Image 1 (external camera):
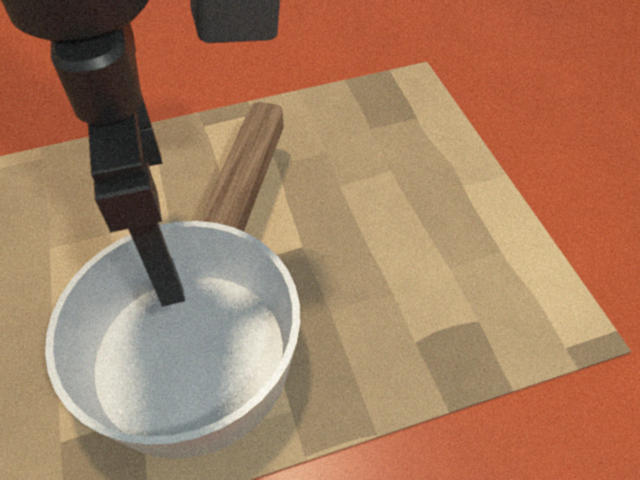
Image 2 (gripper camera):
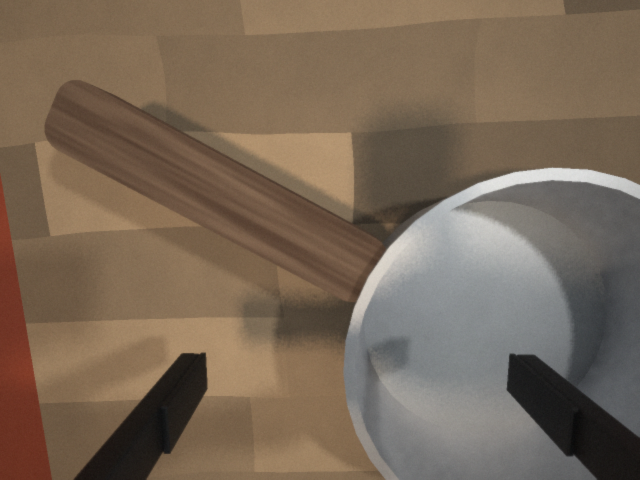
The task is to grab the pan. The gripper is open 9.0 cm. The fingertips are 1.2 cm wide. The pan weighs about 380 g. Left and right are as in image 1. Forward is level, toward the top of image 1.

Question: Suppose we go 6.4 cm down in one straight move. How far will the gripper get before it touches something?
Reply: About 4.5 cm
